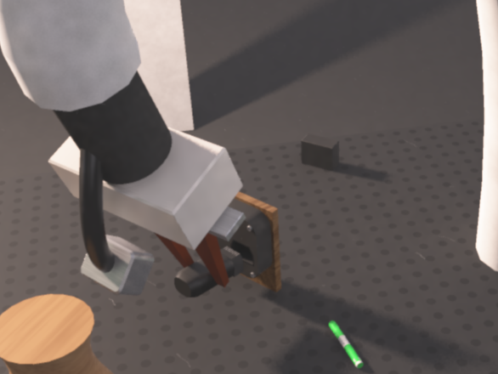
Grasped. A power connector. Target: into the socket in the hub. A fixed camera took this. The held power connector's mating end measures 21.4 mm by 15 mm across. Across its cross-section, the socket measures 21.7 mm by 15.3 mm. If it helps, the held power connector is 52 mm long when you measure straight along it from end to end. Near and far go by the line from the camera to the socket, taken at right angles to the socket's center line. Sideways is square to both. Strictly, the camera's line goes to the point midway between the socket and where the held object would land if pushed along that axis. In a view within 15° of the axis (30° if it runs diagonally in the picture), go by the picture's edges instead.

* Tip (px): [233, 257]
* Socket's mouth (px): [241, 252]
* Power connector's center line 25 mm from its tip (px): [209, 271]
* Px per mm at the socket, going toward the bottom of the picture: 1.3
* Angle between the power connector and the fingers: 65°
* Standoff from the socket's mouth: 9 mm
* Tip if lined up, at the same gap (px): [233, 257]
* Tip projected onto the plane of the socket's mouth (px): [241, 252]
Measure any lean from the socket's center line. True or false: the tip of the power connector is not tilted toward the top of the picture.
True
